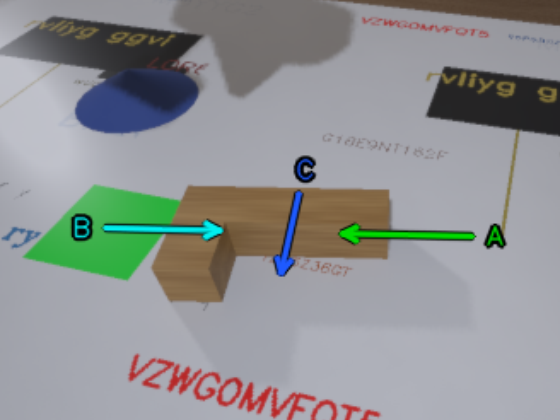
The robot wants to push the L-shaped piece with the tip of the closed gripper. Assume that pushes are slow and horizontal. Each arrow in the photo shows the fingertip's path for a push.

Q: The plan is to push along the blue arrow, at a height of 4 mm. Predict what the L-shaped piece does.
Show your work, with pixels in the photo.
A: The push goes from (298, 193) to (281, 272).
In the photo, it goes mostly down.
The center of mass is at (268, 230). Projected to the push's height, it's at (271, 241).
The push's line passes right of the center of mass.
Pushing down, right of the center of mass, turns it clockwise.
Answer: It slides, and turns clockwise by about 35° (seen from above).
